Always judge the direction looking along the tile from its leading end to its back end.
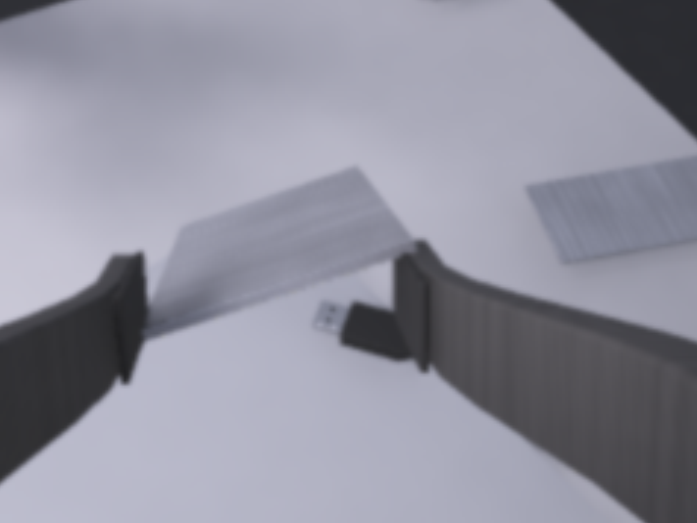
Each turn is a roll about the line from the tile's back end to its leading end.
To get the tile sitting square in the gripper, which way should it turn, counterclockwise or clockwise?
counterclockwise
